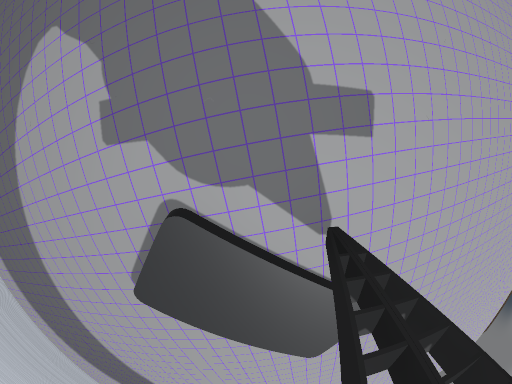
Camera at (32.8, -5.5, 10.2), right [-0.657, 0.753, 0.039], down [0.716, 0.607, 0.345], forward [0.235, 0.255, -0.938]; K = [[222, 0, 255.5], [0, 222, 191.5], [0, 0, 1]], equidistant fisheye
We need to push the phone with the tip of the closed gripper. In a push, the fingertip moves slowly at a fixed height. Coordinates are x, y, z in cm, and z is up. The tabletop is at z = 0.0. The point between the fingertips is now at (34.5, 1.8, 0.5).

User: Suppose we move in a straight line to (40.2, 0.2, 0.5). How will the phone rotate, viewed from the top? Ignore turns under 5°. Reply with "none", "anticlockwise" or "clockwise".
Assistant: anticlockwise
